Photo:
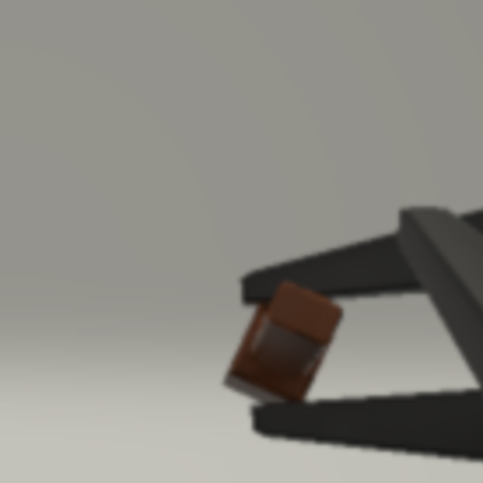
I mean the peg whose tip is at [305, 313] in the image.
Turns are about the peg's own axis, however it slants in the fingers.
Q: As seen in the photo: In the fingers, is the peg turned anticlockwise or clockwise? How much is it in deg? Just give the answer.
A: Clockwise, 29°
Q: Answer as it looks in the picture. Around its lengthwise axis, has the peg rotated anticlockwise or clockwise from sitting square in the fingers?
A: Clockwise
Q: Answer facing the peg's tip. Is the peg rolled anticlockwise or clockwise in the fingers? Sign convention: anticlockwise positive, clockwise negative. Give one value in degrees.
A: -29
